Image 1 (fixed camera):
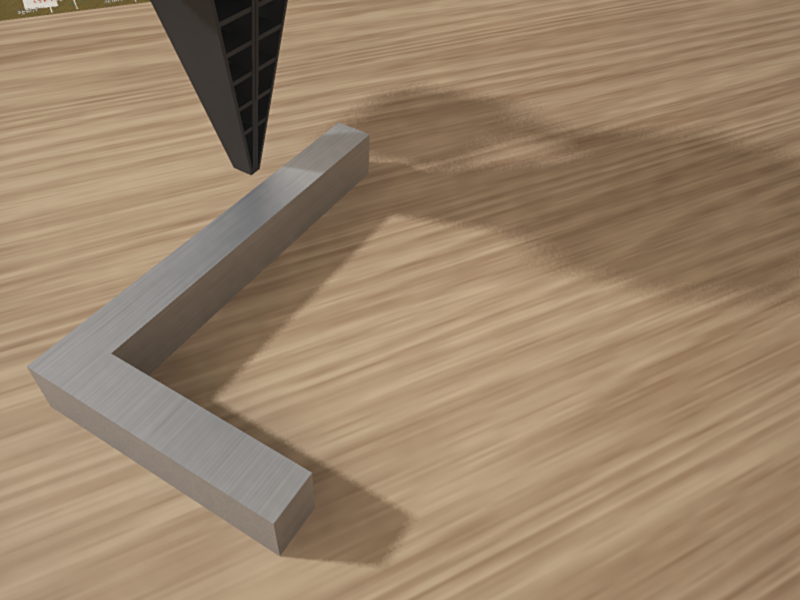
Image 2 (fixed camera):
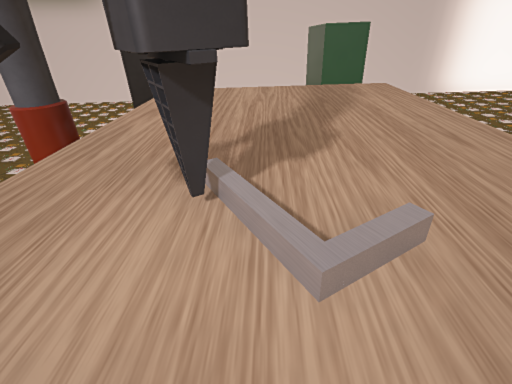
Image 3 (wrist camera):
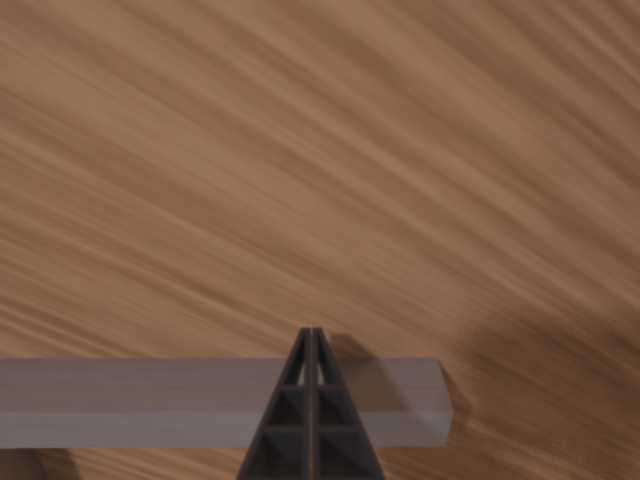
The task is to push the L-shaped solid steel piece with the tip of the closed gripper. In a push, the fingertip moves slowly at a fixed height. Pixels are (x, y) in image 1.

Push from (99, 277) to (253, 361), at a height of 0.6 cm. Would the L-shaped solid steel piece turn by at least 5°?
Yes
